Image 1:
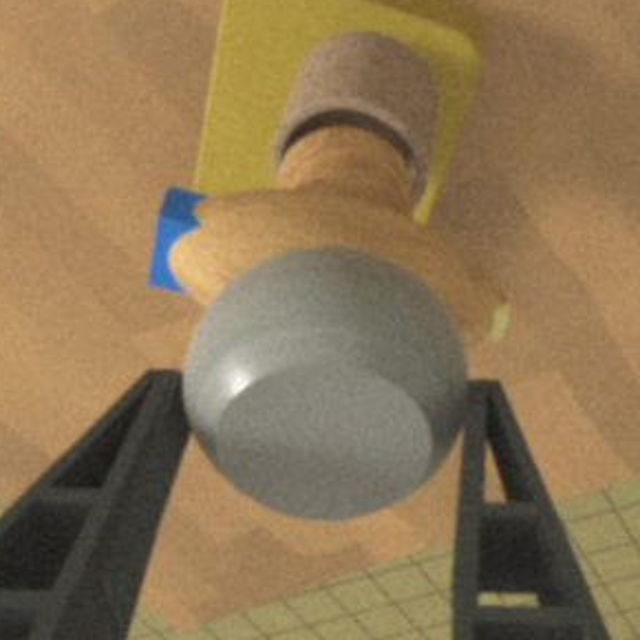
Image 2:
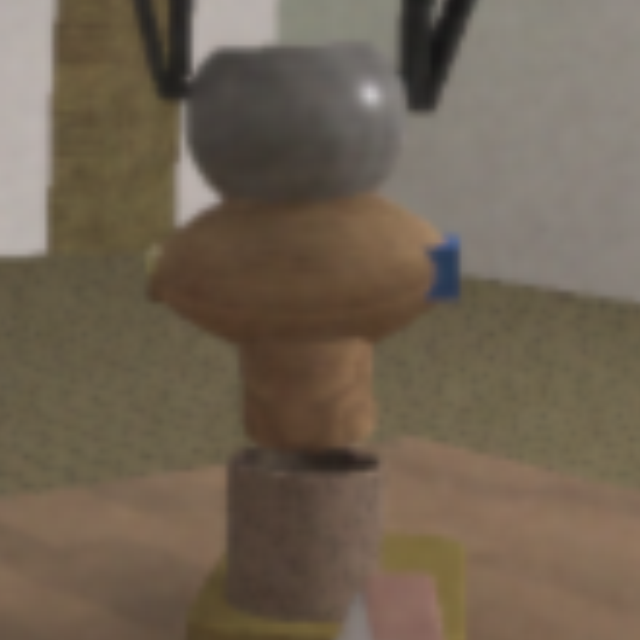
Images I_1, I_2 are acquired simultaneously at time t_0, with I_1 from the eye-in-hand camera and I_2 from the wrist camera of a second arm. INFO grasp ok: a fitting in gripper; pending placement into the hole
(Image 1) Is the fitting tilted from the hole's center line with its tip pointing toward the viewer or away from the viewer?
Away

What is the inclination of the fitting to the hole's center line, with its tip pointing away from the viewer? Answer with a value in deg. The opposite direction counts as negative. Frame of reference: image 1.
6

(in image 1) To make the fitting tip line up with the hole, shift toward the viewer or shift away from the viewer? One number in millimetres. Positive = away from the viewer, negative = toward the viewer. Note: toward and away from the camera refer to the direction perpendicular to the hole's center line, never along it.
0

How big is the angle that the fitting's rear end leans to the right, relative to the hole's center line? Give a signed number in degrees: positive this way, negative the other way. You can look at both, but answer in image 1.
4

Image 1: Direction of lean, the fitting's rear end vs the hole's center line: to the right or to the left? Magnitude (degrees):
Right, 4 degrees
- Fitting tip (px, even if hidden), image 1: (345, 185)
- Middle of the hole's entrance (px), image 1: (349, 170)
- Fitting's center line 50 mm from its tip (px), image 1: (333, 340)
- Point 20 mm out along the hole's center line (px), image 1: (335, 229)
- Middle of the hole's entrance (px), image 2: (307, 459)
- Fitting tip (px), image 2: (309, 431)
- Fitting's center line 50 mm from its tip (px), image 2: (298, 175)
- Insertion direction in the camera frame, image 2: [-0.05, 0.97, 0.25]
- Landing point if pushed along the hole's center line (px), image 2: (307, 459)
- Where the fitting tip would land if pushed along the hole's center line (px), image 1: (349, 169)
